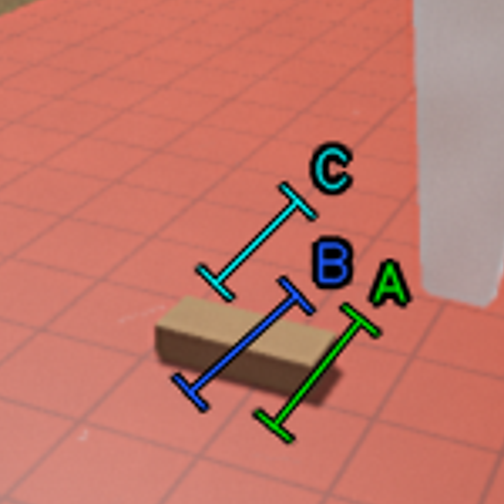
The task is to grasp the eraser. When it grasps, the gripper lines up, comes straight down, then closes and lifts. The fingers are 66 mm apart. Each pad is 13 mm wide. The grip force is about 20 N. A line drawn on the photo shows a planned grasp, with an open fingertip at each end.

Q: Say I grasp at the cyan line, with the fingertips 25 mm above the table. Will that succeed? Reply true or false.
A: false
